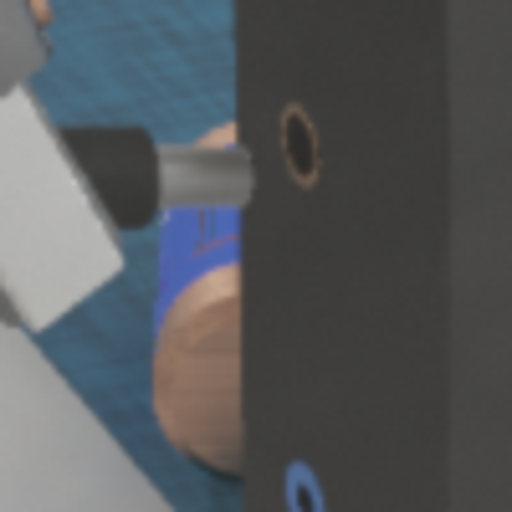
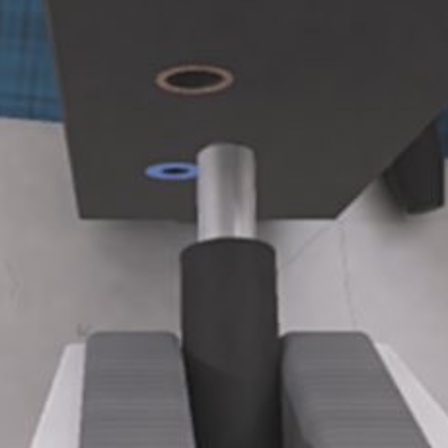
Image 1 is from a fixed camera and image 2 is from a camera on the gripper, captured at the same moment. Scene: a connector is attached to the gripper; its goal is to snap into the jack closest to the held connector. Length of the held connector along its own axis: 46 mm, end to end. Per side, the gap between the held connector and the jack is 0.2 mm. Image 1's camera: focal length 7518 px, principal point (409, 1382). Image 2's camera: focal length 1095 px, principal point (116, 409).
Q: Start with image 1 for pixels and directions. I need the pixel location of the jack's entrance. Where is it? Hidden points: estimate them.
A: (300, 145)
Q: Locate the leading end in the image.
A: (246, 175)
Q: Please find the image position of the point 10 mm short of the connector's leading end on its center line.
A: (147, 177)
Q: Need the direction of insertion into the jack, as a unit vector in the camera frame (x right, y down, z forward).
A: [0.89, -0.26, 0.38]
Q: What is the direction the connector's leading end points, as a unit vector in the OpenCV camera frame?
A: [0.87, -0.09, 0.48]
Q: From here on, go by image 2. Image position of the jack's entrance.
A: (194, 79)
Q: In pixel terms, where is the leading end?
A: (225, 149)
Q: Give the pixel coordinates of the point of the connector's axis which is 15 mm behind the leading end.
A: (228, 294)
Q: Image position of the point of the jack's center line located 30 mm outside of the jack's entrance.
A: (195, 384)
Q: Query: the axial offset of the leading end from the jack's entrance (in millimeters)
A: 6.9
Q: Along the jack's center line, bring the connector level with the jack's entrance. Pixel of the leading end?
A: (224, 80)
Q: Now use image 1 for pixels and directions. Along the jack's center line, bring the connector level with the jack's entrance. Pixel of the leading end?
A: (315, 160)
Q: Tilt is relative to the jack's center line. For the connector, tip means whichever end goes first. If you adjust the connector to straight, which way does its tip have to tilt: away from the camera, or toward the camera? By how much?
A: Toward the camera, 5 degrees
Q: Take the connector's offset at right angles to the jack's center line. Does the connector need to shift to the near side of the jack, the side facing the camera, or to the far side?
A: far
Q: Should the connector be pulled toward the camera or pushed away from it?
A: pushed
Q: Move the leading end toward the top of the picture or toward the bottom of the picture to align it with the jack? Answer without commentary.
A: Up
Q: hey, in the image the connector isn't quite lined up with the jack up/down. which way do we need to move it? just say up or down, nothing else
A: up
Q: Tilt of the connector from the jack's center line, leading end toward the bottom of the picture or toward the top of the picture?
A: Down
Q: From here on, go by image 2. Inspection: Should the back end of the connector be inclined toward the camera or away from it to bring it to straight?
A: The back end should be inclined 11° away from the camera.
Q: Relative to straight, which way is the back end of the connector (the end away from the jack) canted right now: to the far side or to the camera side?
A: Camera side
